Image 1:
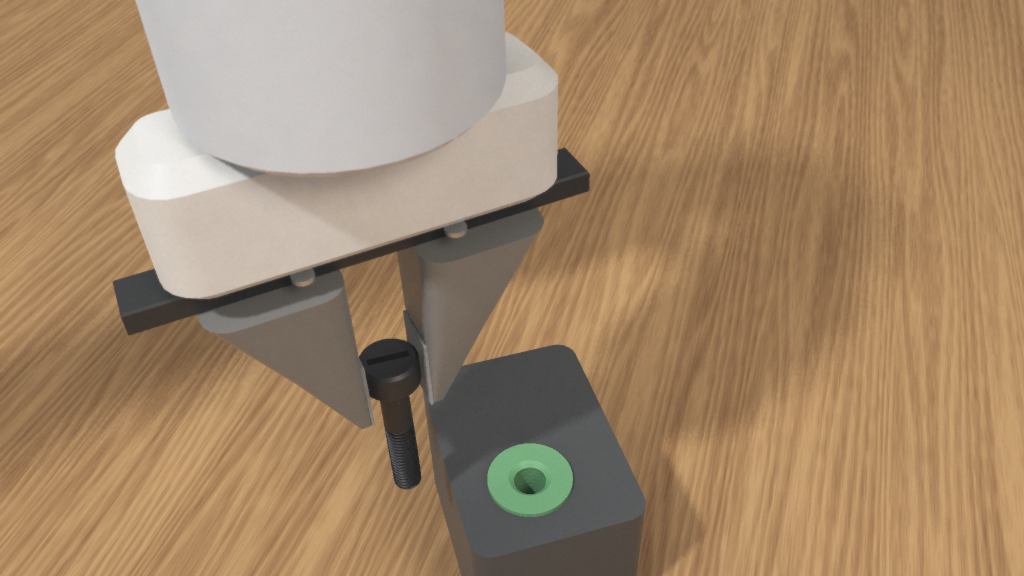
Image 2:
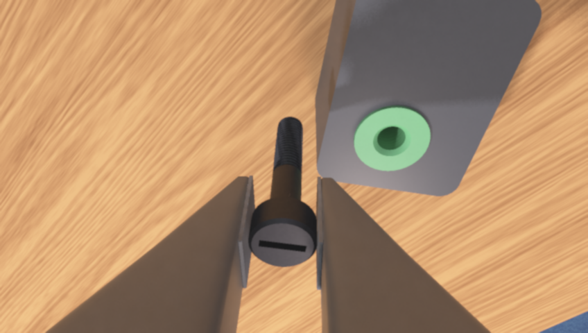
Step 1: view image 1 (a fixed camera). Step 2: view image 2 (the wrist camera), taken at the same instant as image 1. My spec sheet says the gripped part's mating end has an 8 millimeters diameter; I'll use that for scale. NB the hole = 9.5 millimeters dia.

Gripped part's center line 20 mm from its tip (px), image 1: (400, 433)
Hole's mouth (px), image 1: (529, 477)
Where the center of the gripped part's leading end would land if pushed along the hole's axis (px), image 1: (410, 495)
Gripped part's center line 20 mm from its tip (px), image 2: (287, 165)
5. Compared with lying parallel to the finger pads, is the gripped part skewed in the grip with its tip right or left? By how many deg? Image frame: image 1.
0°
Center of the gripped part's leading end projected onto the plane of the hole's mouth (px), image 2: (291, 113)
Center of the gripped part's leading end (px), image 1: (407, 478)
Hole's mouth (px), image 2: (391, 140)
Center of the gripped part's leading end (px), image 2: (290, 127)
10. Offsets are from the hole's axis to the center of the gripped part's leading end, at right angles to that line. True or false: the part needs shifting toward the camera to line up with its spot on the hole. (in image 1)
False
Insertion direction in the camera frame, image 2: [0.03, -0.59, 0.80]
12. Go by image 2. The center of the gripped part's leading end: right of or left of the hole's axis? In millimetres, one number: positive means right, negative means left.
-32
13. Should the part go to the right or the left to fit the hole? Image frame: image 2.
It should go to the right.
